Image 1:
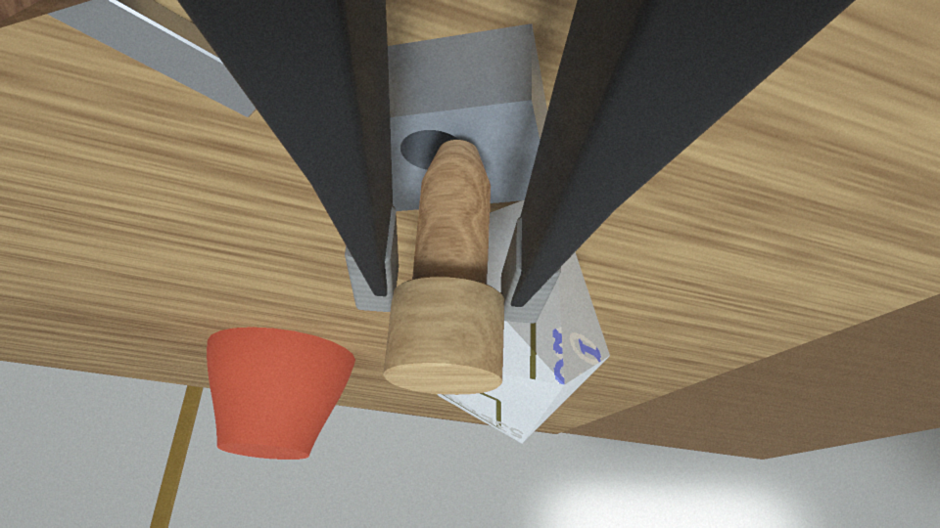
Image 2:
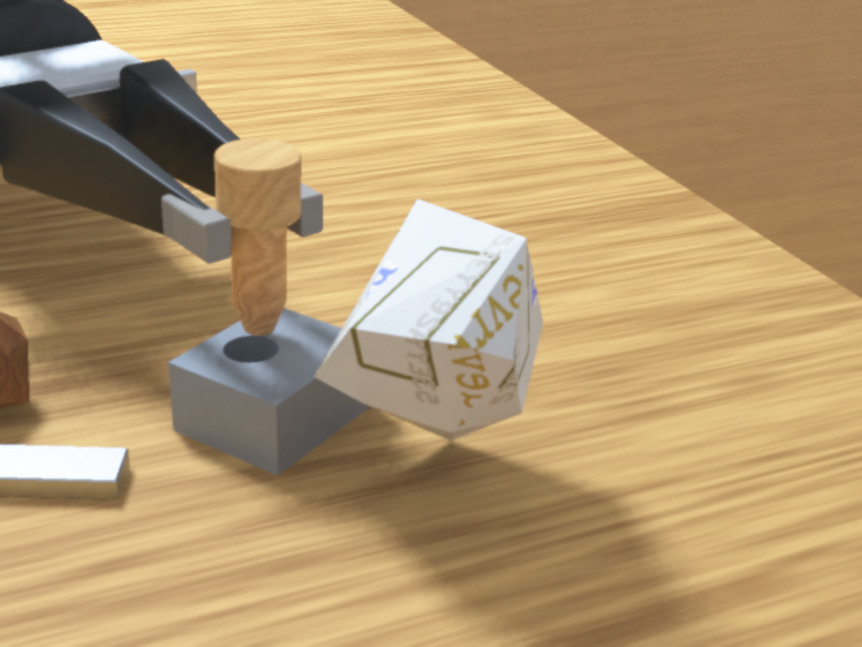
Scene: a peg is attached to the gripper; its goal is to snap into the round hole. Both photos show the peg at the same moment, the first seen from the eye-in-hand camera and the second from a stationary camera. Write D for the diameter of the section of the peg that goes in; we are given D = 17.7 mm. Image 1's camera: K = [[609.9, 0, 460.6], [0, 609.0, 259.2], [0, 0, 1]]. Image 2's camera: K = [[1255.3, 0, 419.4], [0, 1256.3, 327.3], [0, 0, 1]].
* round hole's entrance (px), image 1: (433, 151)
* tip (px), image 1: (458, 151)
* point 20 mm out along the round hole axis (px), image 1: (427, 213)
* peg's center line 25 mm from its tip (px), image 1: (452, 235)
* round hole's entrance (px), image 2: (250, 349)
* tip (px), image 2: (259, 328)
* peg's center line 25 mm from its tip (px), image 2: (259, 260)
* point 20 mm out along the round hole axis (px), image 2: (249, 294)
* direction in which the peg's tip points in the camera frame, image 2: [-0.06, 0.87, 0.50]
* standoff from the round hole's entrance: 3 mm
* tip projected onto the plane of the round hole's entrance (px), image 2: (259, 336)
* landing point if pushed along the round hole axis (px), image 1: (459, 141)
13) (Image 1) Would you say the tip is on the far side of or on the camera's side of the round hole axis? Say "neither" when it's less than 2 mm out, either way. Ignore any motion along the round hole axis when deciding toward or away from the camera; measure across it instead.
camera's side
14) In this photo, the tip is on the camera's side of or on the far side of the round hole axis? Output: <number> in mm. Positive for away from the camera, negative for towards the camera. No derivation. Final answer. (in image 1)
-5
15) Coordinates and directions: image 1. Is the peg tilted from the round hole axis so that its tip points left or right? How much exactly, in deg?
0°
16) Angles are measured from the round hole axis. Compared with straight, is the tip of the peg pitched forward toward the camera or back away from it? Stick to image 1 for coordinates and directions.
The tip is pitched forward toward the camera.
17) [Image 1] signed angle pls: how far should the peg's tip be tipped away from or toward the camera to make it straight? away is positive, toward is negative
+2°
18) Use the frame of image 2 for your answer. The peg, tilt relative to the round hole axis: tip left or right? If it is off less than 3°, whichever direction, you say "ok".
ok
